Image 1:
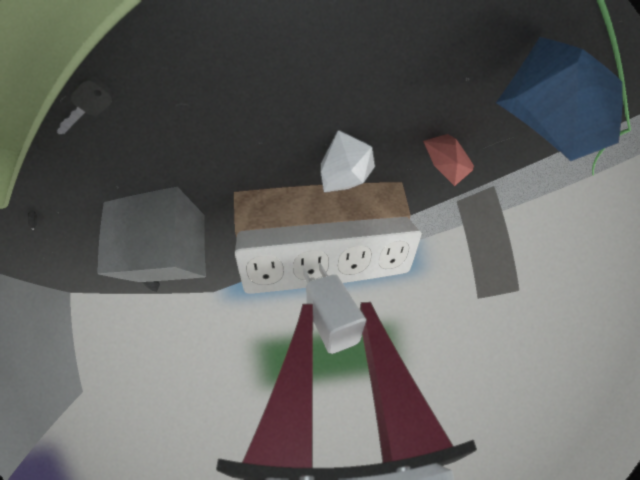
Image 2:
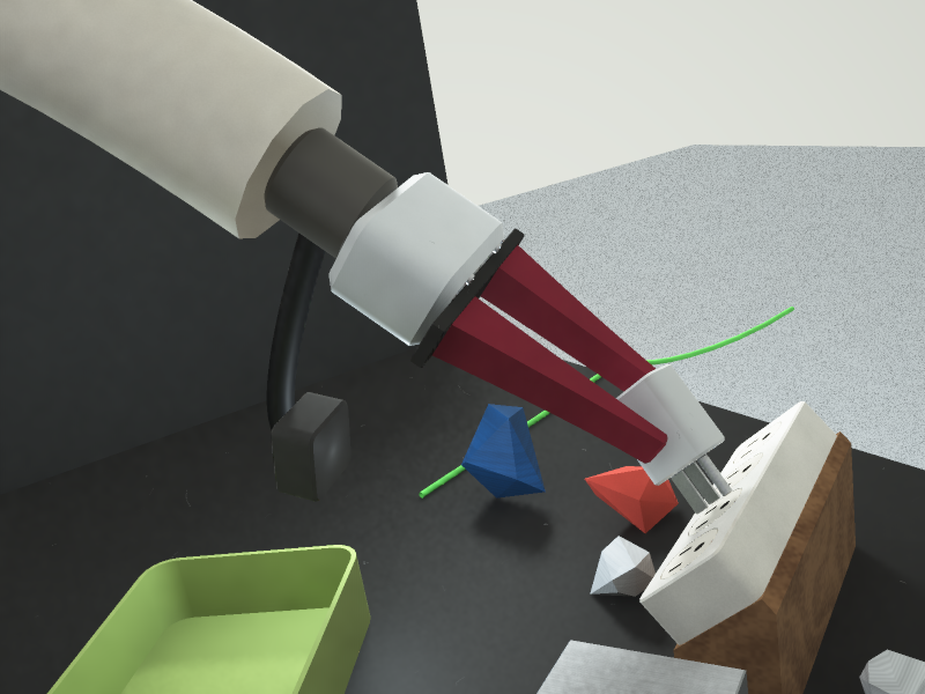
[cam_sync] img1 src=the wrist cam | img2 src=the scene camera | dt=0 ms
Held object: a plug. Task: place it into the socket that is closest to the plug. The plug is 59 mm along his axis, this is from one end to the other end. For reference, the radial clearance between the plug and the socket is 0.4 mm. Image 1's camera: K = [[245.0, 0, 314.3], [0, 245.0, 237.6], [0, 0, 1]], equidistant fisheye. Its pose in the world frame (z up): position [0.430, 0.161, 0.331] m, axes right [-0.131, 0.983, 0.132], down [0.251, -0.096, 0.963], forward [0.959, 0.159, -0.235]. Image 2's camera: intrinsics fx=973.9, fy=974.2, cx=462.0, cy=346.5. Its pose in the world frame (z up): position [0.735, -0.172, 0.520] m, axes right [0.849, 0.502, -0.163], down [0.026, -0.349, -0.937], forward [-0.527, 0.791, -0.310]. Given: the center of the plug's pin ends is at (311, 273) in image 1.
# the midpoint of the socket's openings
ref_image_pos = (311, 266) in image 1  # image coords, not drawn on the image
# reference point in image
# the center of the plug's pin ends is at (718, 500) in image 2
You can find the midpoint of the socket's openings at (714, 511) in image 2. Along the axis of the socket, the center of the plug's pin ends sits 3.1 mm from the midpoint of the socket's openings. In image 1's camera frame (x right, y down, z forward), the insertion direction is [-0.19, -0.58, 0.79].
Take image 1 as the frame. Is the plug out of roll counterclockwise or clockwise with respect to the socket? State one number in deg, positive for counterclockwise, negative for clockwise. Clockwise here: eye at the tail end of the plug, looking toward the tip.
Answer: 1.5

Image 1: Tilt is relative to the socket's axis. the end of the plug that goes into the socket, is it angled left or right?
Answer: left

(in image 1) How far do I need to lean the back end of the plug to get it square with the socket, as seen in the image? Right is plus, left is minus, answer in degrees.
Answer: -10.4°

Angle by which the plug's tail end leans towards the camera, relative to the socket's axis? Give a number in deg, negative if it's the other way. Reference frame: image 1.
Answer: -3.7

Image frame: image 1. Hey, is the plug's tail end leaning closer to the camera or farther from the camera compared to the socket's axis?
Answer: Farther

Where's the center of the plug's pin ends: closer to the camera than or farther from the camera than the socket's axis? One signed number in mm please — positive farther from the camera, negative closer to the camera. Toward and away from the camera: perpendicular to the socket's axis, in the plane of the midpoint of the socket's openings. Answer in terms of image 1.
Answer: 5

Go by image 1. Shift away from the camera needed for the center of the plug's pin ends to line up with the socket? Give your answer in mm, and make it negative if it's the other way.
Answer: -5
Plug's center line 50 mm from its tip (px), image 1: (340, 326)
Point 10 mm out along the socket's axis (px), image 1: (313, 275)
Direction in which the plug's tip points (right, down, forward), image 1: [-0.37, -0.57, 0.73]
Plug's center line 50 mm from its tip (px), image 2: (648, 403)
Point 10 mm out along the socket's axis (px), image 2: (698, 494)
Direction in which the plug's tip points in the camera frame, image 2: [0.55, 0.80, -0.23]
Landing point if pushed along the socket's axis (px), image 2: (723, 506)
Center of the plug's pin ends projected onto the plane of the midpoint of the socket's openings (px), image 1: (311, 270)
